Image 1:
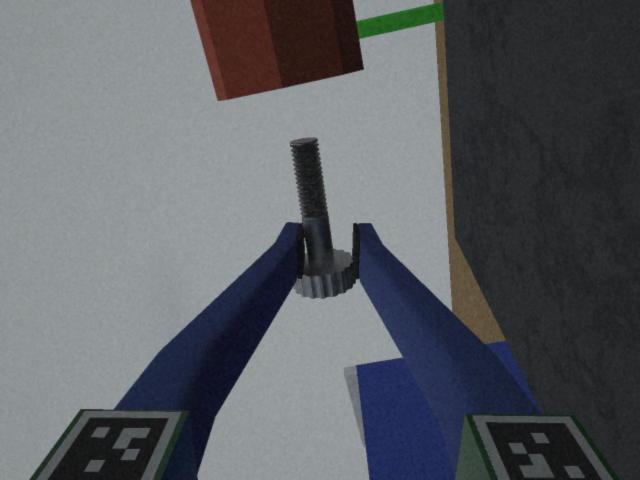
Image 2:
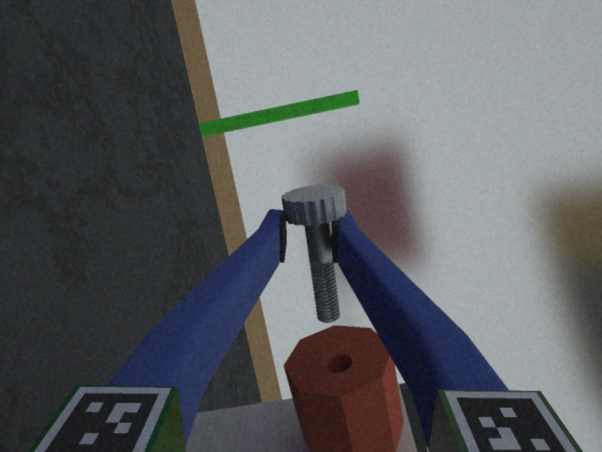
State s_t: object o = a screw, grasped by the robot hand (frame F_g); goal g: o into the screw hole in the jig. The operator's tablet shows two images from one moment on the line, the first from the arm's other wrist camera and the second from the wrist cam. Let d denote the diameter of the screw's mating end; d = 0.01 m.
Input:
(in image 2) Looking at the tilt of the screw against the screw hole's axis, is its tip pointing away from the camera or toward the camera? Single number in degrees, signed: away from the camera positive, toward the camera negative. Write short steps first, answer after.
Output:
Tip at [328, 316]
50 mm back along its center line: [313, 202]
If it were straight, that would be at [304, 205]
The difference has a component of 1.2 px away from the camera
At about 0.81 px/mm, that's 1.2 / 0.81 = 1.5 mm
Its back end leans asin(1.5 / 50) = 2° that way, so its tip points toward the camera
=> -2

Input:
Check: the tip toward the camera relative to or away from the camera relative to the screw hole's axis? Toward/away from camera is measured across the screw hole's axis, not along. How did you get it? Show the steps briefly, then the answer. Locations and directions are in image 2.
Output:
Image 2: tip at [328, 316], screw hole at [338, 363]
Image 1: tip at [303, 140], screw hole at [287, 86]
Let g be the gap along the axis, d the offset away from image 2's camera, and s the offset to the right in image 2
s ≈ 0.0 mm
In image 2 it looks 19.0 mm out along the axis: 0.78 g + 0.63 d = 19.0
In image 1 it looks 17.6 mm out along the axis: 1.0 g - 0.01 d = 17.6
Solving: g = 17.7 mm, d = 8.3 mm
=> away

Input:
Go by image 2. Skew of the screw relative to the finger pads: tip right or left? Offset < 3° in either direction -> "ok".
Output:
right

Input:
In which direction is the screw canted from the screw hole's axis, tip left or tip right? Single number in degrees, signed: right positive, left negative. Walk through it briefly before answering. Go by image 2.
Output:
Tip at [328, 316]
50 mm back along its center line: [313, 202]
If it were straight, that would be at [304, 205]
The difference has a component of 9.4 px right
At about 2.64 px/mm, that's 9.4 / 2.64 = 3.6 mm
Its back end leans asin(3.6 / 50) = 4° that way, so its tip points left
=> -4

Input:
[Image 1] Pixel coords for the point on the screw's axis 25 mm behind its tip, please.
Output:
[314, 210]

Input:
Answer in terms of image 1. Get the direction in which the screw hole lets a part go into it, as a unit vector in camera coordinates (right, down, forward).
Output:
[-0.20, -0.92, -0.35]

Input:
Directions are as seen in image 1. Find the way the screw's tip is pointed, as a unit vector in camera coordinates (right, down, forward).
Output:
[-0.13, -0.91, -0.39]

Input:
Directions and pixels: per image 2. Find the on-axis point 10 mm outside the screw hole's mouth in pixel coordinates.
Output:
[334, 343]

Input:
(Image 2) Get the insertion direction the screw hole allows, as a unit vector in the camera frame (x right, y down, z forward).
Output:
[0.20, 0.91, 0.36]

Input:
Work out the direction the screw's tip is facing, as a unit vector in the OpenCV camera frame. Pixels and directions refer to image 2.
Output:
[0.13, 0.93, 0.34]

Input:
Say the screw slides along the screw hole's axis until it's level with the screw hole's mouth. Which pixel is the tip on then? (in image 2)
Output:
[336, 351]

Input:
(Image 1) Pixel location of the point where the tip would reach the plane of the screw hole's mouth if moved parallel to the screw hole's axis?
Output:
[291, 85]
